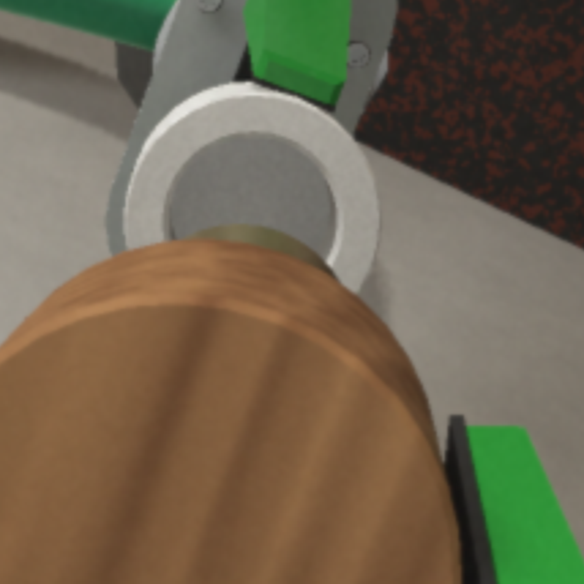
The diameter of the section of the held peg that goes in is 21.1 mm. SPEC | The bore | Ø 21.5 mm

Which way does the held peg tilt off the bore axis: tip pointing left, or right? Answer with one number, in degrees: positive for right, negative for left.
4.2
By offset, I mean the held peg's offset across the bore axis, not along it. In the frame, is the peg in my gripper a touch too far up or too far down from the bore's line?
down
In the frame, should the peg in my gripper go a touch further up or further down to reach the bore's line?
up
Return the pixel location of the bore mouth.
(253, 222)
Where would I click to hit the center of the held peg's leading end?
(240, 334)
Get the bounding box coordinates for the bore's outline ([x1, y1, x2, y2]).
[168, 137, 337, 305]
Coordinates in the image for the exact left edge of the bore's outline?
(168, 222)
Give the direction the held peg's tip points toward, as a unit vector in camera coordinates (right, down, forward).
[0.06, -0.16, 0.99]
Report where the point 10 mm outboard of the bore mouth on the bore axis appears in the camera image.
(255, 232)
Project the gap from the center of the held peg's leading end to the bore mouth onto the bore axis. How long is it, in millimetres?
Can't tell exactly when looking along the axis: roughly 57 to 81 mm. A look from the side would settle it.
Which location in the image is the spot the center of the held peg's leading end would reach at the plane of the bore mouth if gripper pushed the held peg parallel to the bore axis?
(230, 239)
